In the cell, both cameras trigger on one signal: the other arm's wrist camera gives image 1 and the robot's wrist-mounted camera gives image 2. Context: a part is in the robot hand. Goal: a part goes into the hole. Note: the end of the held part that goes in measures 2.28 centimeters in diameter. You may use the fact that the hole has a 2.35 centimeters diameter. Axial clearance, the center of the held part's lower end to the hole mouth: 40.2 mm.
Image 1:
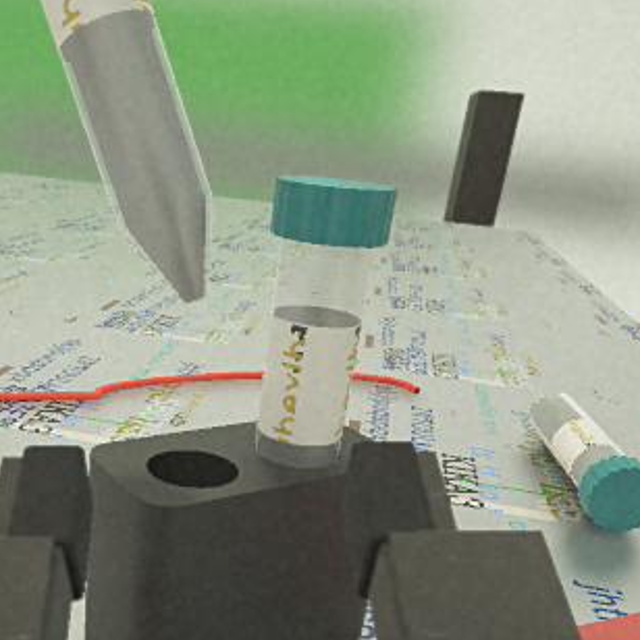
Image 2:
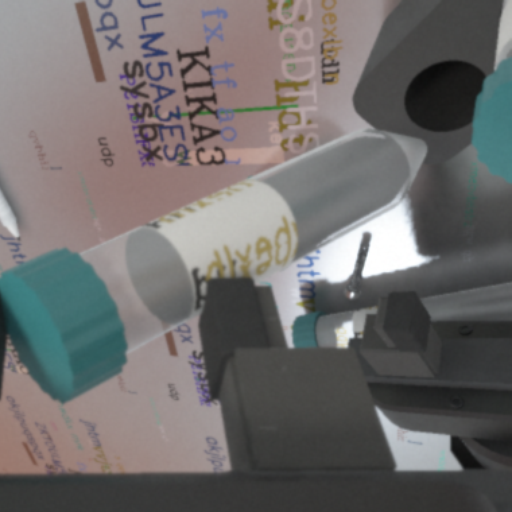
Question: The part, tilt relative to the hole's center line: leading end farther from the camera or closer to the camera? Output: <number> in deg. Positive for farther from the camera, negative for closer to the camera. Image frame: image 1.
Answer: -16
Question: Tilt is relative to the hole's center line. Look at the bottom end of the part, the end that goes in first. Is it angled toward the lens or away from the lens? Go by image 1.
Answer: toward
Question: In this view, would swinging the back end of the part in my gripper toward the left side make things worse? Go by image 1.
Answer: Yes
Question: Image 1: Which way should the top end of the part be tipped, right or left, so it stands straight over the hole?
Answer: It should be tipped right.
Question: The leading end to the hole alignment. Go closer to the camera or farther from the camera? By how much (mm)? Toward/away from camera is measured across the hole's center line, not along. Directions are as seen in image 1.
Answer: 5 mm closer
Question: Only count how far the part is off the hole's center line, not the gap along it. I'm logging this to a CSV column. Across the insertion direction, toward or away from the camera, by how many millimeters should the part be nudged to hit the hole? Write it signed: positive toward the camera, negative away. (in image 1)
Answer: 5
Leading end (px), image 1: (195, 303)
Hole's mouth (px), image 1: (192, 468)
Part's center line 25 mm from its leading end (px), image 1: (160, 198)
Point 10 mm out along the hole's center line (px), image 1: (195, 431)
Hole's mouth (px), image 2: (445, 97)
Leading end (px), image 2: (417, 148)
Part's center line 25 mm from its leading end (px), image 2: (358, 178)
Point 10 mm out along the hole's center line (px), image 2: (442, 112)
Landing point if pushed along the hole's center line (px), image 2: (433, 85)
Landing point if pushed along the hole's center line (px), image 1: (182, 459)
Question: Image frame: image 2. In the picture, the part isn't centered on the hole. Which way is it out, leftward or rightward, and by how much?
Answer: Leftward, 4 mm
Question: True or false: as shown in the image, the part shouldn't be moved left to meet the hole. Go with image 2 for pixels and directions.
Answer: True
